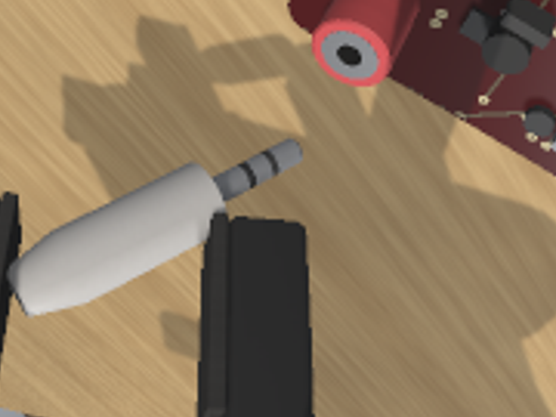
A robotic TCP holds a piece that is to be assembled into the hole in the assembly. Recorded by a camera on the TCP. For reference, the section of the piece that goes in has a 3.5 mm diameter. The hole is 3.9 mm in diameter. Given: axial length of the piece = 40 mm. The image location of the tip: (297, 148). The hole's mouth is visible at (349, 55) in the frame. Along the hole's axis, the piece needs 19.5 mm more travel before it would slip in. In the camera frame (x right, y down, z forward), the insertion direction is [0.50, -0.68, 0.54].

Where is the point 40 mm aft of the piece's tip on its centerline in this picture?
(16, 293)
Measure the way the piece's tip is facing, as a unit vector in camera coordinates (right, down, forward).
[0.86, -0.41, 0.30]
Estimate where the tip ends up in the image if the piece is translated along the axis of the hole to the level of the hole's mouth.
(349, 55)
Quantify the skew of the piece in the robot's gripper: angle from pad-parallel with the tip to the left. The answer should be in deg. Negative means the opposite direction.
-55
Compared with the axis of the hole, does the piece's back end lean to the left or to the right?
Left
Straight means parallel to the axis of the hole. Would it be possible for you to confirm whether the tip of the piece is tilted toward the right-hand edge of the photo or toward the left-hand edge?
It is tilted toward the right-hand edge.
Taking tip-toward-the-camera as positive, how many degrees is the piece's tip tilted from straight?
7 degrees
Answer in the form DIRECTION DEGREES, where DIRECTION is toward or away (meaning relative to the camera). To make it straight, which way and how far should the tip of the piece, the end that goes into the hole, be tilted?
away 7
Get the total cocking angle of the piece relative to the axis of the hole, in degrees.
29 deg
